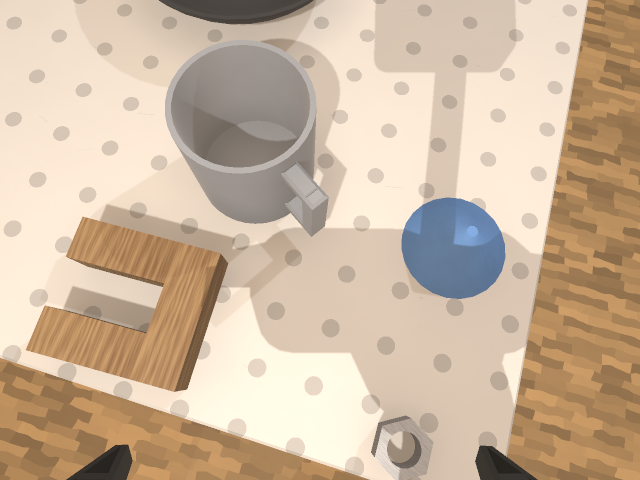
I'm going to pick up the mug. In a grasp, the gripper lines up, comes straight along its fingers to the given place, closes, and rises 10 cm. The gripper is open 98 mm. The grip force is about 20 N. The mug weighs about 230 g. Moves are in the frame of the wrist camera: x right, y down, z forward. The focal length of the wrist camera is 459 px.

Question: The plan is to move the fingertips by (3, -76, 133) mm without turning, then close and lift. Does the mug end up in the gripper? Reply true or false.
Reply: false

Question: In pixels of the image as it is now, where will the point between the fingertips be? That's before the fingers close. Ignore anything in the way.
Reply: (318, 212)

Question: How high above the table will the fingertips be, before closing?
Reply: 66 mm

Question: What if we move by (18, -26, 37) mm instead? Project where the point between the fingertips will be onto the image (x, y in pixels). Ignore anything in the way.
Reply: (357, 334)

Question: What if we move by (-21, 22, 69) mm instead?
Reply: (261, 428)

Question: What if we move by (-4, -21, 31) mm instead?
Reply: (295, 351)
